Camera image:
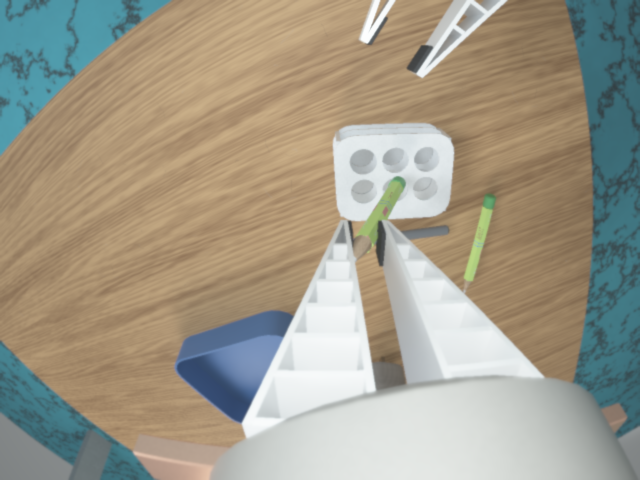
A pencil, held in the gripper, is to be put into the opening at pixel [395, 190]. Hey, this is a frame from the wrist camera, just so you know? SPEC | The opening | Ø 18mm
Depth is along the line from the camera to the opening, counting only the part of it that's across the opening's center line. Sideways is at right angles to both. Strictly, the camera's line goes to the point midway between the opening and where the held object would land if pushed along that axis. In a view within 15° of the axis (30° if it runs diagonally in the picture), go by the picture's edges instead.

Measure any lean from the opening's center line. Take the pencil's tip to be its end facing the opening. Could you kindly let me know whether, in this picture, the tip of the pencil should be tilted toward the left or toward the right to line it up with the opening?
The tip should be tilted toward the left.
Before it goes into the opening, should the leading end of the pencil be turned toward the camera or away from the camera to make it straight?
toward
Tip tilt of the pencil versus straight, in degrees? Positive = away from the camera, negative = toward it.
+12.6°
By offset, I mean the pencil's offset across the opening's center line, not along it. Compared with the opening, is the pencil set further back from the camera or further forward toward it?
Further forward
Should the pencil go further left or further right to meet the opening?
left
